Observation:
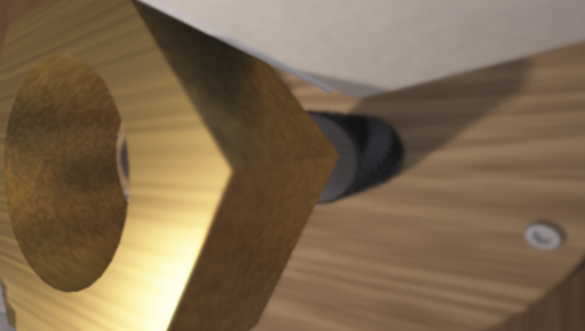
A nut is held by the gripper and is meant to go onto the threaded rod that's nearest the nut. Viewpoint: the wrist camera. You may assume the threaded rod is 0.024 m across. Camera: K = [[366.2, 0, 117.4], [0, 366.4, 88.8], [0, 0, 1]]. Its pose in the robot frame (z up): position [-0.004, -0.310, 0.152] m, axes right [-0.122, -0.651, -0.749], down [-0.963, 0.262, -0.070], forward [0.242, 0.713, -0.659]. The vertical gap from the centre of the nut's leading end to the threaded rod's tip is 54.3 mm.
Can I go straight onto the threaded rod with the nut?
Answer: No. Shift the nut 2.5 mm down in the image and 3.2 mm away from the camera. Then push it straight on.
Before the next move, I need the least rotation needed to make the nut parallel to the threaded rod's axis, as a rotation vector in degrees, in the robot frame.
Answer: [0, 0, 0]
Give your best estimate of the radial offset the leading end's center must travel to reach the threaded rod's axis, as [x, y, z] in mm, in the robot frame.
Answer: [-2.4, 3.3, 0.0]
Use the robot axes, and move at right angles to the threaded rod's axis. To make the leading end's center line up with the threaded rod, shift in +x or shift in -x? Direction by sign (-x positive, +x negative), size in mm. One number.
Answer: 2.4
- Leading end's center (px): (173, 156)
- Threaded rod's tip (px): (306, 157)
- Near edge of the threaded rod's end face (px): (355, 152)
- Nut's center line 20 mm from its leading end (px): (55, 166)
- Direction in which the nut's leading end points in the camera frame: [0.75, 0.07, 0.66]
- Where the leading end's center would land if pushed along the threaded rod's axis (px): (317, 145)
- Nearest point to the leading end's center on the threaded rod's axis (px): (159, 175)
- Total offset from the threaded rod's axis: 4.1 mm
